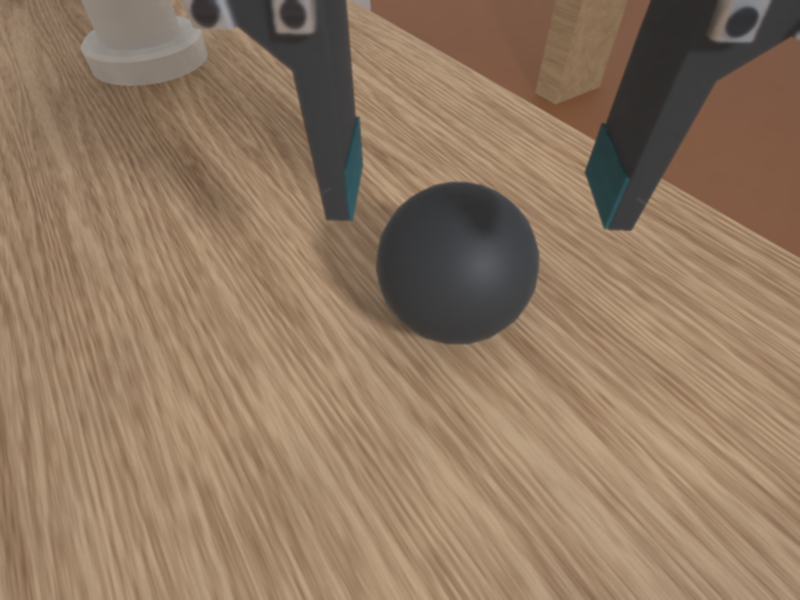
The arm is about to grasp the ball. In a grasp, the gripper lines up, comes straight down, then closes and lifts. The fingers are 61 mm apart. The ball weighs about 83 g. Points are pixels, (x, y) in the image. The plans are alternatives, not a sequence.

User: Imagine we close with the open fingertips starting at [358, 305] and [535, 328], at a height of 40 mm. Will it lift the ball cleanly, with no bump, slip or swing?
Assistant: No

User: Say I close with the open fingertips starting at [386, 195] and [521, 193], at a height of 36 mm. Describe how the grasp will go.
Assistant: It slips out as the fingers close.
